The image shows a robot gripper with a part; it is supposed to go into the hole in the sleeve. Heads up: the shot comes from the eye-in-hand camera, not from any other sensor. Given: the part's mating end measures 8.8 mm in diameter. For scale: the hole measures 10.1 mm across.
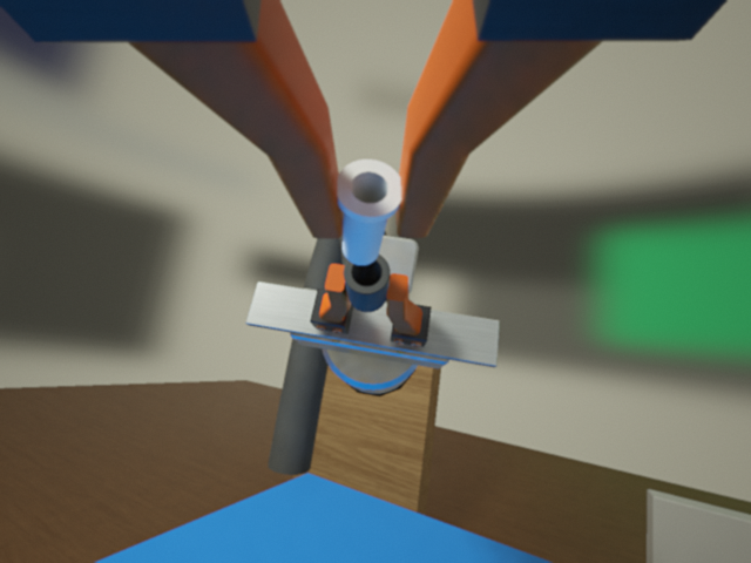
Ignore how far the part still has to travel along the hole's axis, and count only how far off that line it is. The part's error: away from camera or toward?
Toward the camera.
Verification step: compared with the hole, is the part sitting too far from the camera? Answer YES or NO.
NO
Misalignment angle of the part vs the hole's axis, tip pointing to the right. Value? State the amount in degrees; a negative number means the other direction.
-5
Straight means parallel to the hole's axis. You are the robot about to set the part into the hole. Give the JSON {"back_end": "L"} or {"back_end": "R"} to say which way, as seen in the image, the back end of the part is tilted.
{"back_end": "R"}
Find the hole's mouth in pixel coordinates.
(366, 271)
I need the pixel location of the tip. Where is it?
(361, 248)
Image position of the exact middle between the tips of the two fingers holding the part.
(369, 216)
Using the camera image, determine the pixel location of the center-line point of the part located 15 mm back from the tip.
(365, 215)
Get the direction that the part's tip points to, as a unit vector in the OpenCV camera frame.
[-0.10, 0.35, 0.93]
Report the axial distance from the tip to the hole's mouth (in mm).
29.8
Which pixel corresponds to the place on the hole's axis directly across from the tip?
(364, 228)
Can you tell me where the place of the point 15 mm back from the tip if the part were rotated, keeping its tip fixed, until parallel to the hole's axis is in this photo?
(358, 217)
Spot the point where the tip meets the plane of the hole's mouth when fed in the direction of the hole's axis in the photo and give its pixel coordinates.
(364, 287)
